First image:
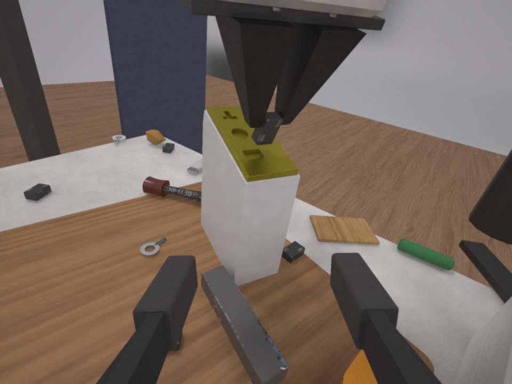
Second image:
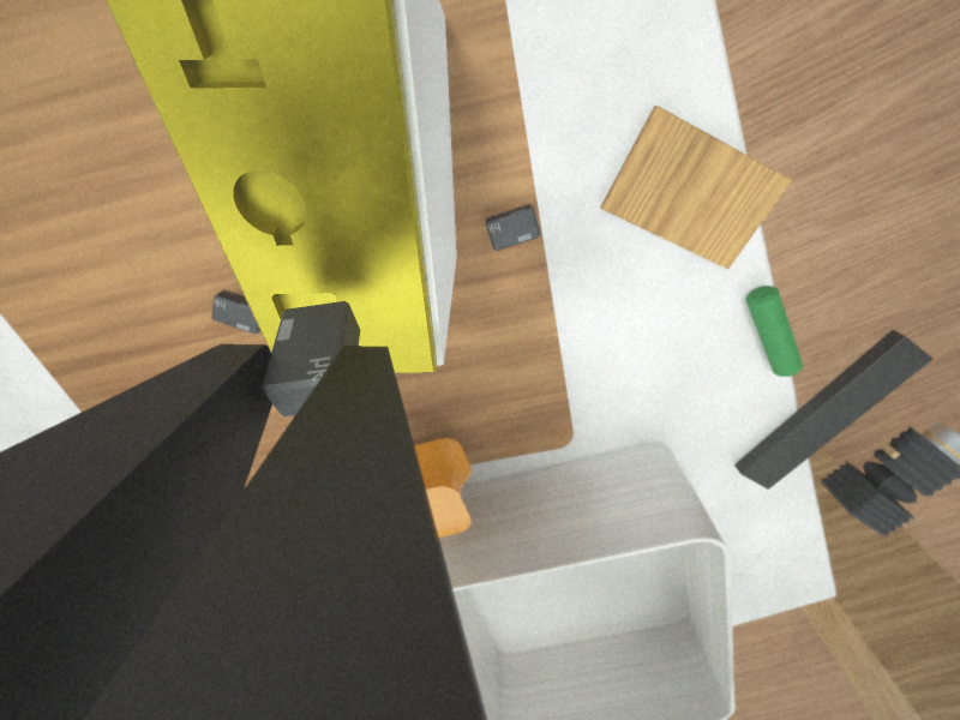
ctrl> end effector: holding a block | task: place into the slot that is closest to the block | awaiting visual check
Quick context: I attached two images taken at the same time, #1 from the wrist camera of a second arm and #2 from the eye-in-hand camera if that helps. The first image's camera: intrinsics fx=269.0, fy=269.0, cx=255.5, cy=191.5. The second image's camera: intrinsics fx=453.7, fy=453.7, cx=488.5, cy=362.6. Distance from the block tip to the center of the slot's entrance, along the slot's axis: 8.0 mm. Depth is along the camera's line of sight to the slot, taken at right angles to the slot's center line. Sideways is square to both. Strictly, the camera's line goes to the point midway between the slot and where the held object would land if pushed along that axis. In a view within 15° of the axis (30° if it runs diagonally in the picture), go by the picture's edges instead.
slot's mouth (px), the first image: x=253, y=154
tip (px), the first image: x=261, y=141
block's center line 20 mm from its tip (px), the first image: x=271, y=118
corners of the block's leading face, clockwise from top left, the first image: x=252, y=138, x=265, y=137, x=270, y=144, x=256, y=145
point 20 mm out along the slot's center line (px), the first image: x=260, y=131
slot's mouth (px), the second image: x=308, y=311
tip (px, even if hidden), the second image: x=323, y=318
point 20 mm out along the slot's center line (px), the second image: x=284, y=372
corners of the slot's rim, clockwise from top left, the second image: x=269, y=294, x=334, y=292, x=345, y=327, x=284, y=328
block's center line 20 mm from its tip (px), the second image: x=309, y=390
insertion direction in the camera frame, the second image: [-0.03, -0.70, 0.71]
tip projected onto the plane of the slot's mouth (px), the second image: x=331, y=296
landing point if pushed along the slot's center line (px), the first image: x=258, y=149
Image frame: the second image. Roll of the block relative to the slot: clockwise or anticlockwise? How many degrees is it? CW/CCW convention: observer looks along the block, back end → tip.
anticlockwise, 5°
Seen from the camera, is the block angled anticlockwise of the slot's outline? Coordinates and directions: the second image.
Yes
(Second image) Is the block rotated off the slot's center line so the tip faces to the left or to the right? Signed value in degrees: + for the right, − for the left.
-6
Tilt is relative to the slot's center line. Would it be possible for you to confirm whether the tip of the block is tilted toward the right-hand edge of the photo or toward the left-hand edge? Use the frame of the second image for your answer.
It is tilted toward the left-hand edge.
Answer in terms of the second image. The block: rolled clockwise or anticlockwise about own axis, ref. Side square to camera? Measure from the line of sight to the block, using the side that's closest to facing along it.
anticlockwise
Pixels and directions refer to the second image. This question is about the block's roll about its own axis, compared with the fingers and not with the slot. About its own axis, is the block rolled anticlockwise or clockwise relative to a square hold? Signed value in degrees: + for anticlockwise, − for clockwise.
+5
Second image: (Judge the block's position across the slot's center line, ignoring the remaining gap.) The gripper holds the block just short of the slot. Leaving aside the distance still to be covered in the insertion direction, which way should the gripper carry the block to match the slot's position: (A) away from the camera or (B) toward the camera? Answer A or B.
A
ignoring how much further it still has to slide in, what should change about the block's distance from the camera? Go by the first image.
make it closer
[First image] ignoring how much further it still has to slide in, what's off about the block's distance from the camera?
it's too far
